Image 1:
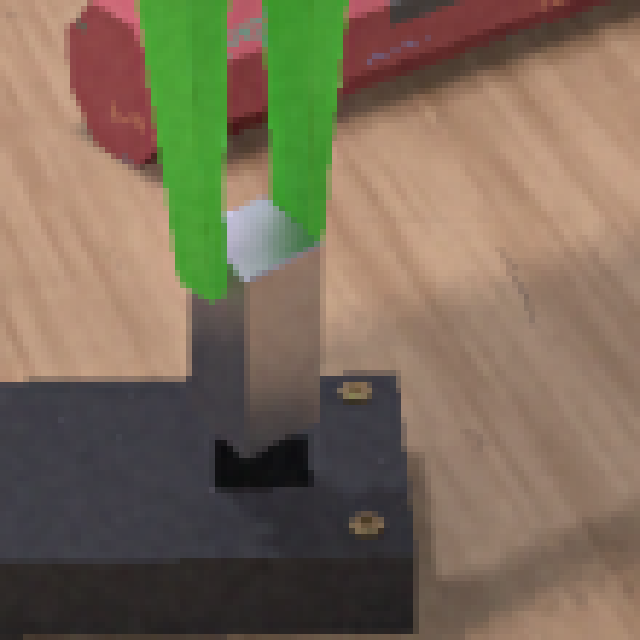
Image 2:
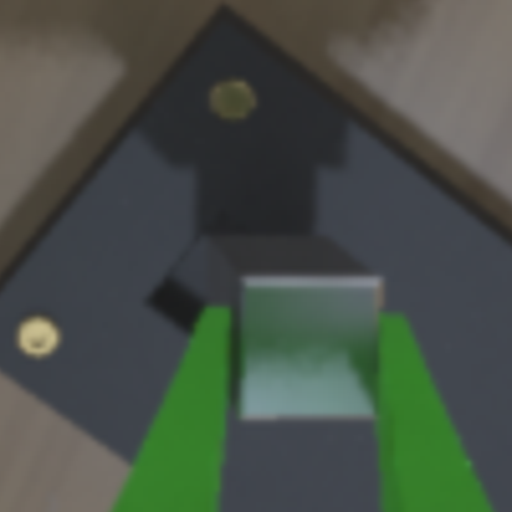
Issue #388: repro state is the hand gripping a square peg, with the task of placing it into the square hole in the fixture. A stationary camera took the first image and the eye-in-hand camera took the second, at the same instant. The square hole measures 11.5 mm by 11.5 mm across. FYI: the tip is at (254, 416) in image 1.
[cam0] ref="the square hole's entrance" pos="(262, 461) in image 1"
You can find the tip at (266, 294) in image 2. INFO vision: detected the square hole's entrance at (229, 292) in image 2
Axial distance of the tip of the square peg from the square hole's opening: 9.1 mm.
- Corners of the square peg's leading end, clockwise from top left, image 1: (188, 410), (262, 372), (320, 422), (246, 461)
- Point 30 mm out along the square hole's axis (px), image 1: (259, 246)
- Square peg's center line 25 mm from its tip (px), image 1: (255, 256)
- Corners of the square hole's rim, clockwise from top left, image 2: (220, 214), (311, 283), (238, 369), (147, 302)
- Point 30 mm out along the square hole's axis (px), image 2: (231, 403)
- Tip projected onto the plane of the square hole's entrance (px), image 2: (263, 265)
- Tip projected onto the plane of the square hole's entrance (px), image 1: (255, 480)
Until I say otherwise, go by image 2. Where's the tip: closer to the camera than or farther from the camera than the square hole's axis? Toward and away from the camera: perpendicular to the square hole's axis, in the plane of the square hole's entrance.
Closer
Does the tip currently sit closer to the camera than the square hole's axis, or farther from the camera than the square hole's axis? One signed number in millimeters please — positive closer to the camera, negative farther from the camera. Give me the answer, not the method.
2.6
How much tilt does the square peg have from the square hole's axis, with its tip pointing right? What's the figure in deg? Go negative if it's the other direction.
-6
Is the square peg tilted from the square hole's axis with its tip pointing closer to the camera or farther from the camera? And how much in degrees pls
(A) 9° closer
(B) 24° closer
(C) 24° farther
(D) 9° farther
D
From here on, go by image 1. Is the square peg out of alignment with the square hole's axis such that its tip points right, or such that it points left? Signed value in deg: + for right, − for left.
-1
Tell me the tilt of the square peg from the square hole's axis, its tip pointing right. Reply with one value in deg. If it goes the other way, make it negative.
-1
